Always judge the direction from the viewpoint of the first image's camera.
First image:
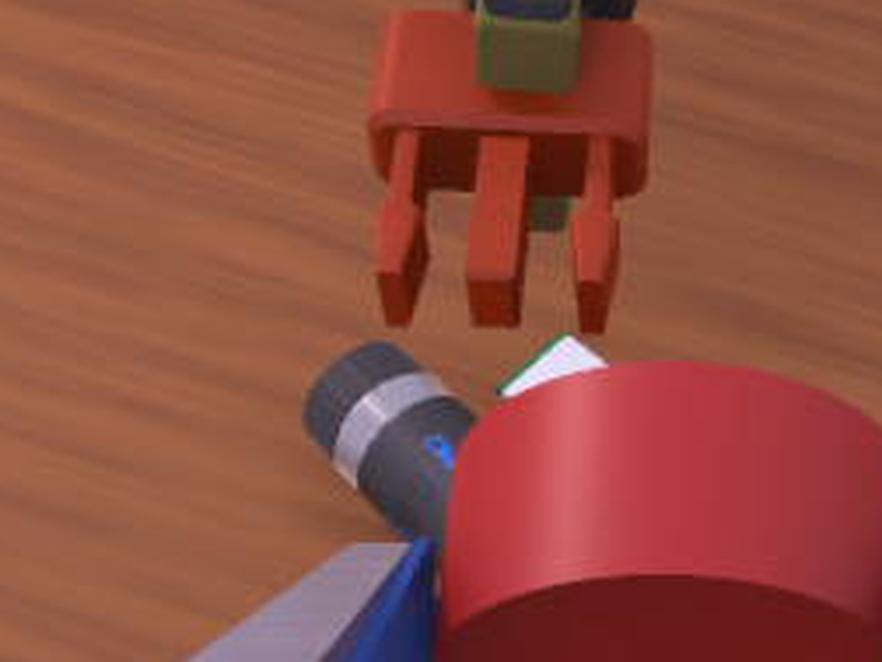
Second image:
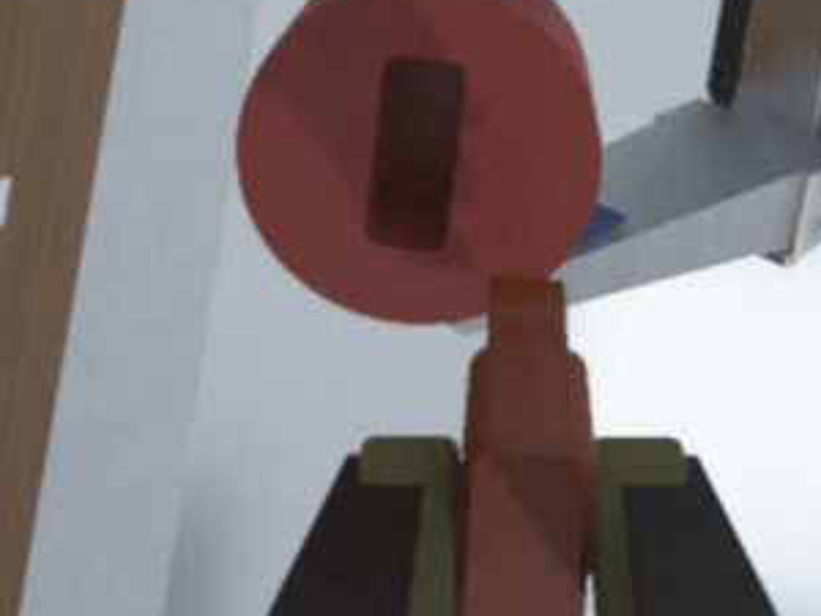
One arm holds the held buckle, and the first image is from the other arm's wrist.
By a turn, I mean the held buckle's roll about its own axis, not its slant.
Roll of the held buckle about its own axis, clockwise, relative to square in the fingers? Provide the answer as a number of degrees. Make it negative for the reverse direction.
-3
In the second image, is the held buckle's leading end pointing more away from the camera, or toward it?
Away
